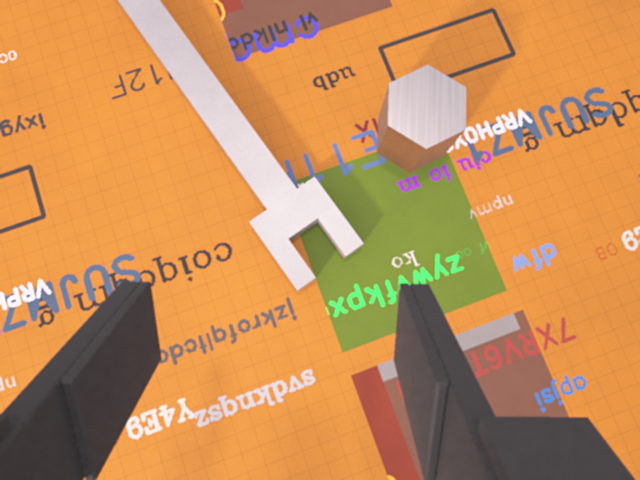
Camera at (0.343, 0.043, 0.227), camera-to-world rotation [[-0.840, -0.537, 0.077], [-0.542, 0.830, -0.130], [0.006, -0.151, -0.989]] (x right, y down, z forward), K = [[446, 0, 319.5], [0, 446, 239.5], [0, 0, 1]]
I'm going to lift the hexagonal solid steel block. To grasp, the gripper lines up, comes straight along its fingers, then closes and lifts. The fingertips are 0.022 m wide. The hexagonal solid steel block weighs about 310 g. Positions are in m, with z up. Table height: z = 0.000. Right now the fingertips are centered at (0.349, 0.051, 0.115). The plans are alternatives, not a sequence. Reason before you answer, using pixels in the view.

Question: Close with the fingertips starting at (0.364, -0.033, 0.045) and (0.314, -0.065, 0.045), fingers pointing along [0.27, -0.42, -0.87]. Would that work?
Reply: Open fingertips: (371, 130) and (509, 131)
Their height above the table: 0.045 m
Way in: clear.
Between the pads: nothing. They close 0.005 m short of it.
Answer: No

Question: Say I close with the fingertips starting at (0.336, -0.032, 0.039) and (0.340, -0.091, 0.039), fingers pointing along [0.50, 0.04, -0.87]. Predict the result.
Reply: Open fingertips: (423, 171) and (481, 62)
Their height above the table: 0.039 m
Way in: clear.
The fingers overlap it by 0.002 m from their tips.
They meet a corner or a slope.
That's too steep for friction to hold.
Answer: It slips out as the fingers close.

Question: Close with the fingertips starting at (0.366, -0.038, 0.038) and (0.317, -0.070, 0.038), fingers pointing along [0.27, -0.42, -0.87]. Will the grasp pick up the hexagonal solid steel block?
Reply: Open fingertips: (370, 125) and (502, 126)
Their height above the table: 0.038 m
Way in: clear.
The fingers overlap it by 0.003 m from their tips.
They meet a corner or a slope.
That's too steep for friction to hold.
Answer: No

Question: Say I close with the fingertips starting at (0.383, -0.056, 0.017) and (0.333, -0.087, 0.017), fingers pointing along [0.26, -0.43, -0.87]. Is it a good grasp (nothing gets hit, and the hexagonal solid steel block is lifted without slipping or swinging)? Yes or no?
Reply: Open fingertips: (356, 96) and (473, 99)
Their height above the table: 0.017 m
Way in: clear.
The fingers overlap it by 0.029 m from their tips.
Width at the pads: 0.035 m
Once gripped, the pads press on it head-on.
Weight: about 310 g
Center of mass: (418, 122)
The pads can hold that.
Answer: Yes
